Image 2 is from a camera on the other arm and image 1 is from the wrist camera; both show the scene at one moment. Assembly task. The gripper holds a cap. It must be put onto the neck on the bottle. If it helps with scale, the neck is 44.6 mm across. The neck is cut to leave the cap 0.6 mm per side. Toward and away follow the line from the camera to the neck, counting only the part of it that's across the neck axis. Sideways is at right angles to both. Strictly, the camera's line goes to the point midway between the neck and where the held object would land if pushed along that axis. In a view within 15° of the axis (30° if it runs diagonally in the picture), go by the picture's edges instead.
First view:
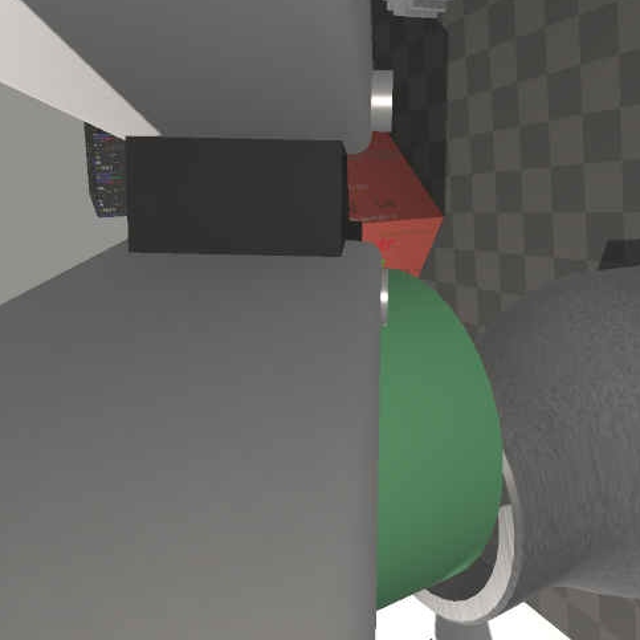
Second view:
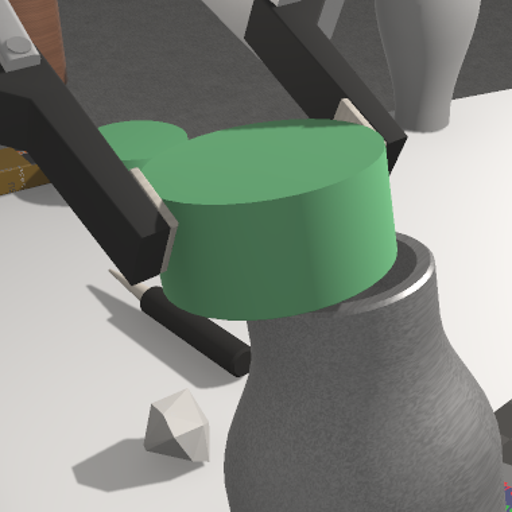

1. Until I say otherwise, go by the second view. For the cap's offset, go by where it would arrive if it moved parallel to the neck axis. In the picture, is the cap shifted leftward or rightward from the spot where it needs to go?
It's shifted leftward.

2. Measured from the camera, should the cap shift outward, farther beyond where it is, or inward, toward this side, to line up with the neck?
Outward

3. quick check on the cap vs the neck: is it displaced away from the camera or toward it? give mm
toward the camera, 8 mm

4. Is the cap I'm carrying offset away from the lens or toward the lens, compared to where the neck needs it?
It's offset toward the lens.
